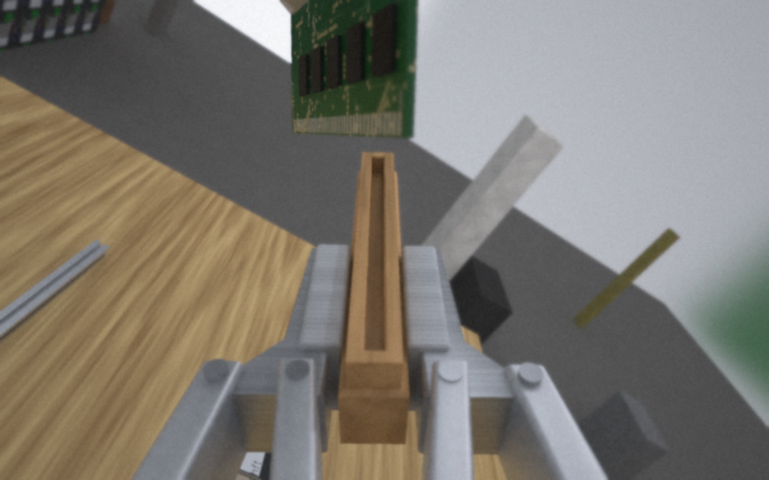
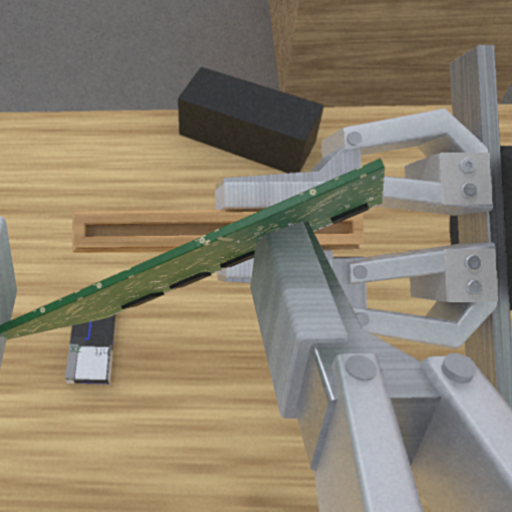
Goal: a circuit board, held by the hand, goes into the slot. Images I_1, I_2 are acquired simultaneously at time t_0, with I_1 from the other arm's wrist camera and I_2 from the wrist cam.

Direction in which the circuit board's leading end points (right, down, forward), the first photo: [-0.02, 0.98, 0.22]
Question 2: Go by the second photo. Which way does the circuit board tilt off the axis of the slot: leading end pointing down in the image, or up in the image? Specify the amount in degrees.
0.1° up
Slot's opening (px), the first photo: [376, 225]
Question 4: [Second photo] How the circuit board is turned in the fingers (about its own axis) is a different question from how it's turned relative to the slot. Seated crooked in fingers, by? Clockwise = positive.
-21.5°
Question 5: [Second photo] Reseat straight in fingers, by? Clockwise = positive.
+21.5°
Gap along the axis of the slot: 24.6 mm
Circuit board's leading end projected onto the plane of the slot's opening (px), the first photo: [336, 225]
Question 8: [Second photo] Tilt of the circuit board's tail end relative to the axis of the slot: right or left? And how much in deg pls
22.0° left
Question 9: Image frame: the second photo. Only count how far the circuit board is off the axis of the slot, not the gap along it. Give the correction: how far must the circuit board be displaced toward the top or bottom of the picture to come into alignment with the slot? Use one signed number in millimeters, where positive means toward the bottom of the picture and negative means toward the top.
-10.4 mm
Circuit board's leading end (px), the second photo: [233, 262]
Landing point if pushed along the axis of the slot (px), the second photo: [220, 262]
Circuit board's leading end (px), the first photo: [333, 135]
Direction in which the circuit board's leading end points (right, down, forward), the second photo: [0.35, 0.07, 0.93]
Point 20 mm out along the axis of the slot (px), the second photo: [229, 225]
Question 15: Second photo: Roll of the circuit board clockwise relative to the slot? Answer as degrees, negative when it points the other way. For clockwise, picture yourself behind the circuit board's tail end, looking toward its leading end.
-21.5
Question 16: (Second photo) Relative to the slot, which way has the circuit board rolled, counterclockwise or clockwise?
Counterclockwise
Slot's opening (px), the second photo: [219, 228]
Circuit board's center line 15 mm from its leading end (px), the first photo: [333, 66]
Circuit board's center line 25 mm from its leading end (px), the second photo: [209, 262]
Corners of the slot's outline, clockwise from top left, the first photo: [371, 156], [383, 156], [385, 349], [364, 348]
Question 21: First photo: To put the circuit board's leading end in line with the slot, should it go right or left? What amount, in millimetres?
10.4 mm right
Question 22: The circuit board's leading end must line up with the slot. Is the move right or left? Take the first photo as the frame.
Right
